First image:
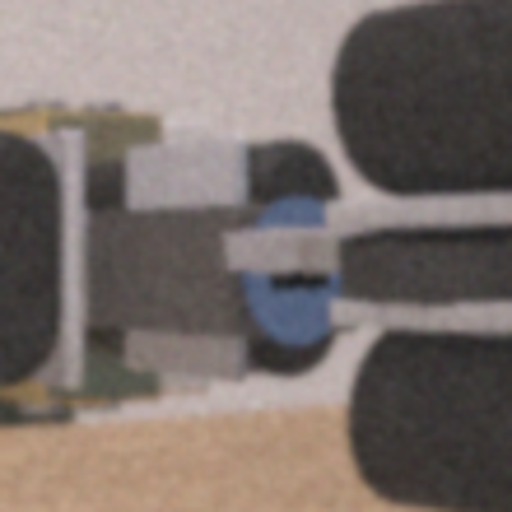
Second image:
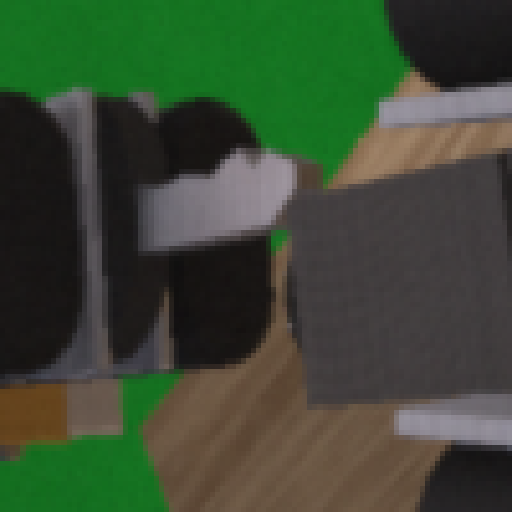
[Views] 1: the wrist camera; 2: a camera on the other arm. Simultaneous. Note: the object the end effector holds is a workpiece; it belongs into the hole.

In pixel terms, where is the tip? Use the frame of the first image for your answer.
(225, 250)
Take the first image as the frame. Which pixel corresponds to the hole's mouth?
(299, 270)
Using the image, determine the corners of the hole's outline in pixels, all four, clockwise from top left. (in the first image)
(269, 251), (329, 251), (329, 289), (268, 290)
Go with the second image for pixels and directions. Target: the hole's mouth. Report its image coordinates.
(351, 297)
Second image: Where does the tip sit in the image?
(308, 176)
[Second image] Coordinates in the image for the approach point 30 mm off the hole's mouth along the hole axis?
(127, 330)
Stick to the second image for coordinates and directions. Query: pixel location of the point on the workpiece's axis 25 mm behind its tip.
(125, 221)
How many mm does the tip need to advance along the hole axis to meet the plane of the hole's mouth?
1.0 mm
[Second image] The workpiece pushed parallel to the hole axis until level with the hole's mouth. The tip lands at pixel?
(317, 173)
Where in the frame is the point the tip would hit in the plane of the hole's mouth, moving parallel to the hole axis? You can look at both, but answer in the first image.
(217, 250)
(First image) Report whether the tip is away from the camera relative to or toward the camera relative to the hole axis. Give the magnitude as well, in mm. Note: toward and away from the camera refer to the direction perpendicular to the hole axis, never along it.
Toward, 8.9 mm
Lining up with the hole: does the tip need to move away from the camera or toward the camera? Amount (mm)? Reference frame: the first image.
Away, 8.9 mm
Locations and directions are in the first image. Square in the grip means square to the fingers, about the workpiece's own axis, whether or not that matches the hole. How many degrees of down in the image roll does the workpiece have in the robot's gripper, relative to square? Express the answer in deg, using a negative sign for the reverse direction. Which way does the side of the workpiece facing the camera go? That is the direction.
3
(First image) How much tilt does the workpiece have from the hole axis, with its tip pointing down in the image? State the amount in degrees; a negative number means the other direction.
0
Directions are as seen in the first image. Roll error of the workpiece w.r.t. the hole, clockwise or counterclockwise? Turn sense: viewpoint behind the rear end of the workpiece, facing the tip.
Counterclockwise
